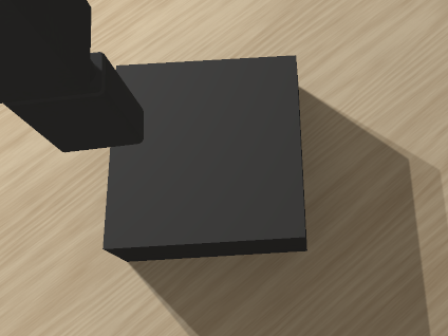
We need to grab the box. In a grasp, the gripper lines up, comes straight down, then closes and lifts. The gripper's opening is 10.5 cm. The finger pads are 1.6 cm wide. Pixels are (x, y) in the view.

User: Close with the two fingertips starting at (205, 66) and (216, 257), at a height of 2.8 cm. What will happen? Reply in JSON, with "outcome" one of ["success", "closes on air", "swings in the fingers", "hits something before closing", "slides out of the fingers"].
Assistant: {"outcome": "success"}
